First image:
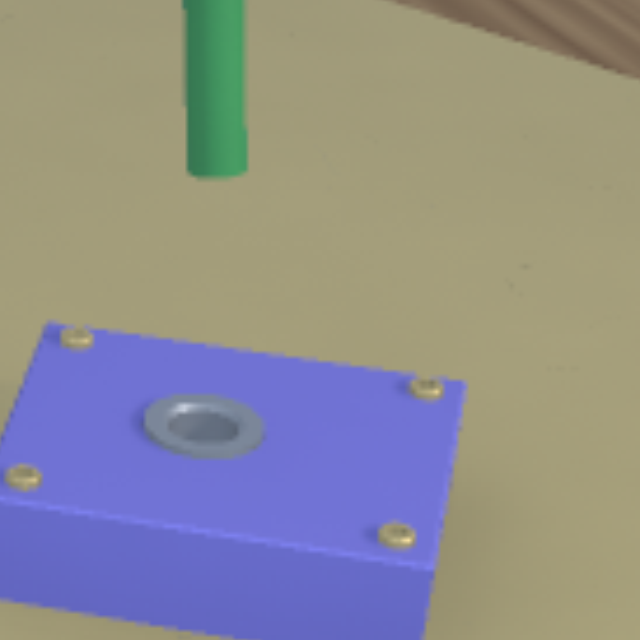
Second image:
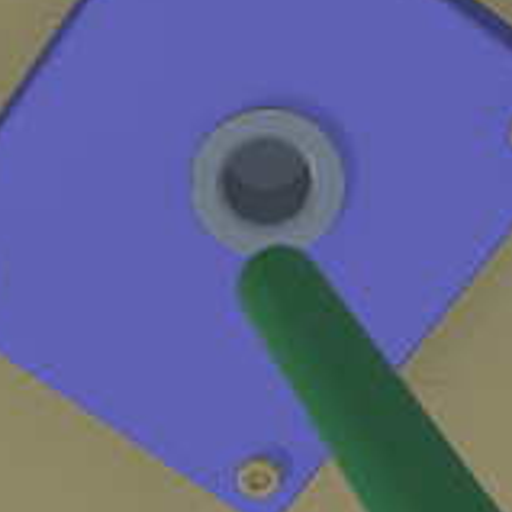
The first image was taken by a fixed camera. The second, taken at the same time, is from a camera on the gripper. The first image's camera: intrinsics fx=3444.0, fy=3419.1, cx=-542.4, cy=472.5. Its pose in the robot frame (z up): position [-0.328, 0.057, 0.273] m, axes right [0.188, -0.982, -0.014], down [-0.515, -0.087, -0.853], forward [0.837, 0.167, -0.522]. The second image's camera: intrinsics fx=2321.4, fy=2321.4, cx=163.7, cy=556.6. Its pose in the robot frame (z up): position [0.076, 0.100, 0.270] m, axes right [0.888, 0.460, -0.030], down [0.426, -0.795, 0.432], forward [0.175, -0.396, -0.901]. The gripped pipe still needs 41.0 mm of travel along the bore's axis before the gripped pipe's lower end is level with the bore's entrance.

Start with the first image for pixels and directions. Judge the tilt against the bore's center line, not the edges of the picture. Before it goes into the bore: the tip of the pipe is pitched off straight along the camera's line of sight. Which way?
Toward the lens
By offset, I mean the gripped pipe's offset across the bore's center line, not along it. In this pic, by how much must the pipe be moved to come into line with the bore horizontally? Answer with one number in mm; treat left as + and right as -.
-2.2 mm
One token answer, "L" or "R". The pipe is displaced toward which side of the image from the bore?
L
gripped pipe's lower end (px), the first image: (217, 169)
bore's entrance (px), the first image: (204, 422)
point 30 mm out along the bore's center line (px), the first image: (225, 239)
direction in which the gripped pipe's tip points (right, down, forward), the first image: [0.10, 0.92, 0.38]
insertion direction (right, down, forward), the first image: [0.01, 0.85, 0.52]
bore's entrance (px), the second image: (267, 184)
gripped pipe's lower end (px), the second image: (278, 286)
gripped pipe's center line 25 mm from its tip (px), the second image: (334, 369)
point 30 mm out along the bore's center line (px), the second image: (270, 270)
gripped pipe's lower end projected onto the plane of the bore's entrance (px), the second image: (273, 165)
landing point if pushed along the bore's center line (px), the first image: (188, 423)
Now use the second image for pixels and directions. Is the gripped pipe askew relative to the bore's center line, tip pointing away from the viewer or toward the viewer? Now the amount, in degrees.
1.8 degrees away
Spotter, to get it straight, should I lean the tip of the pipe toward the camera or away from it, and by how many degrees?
Toward the camera, 1.8°
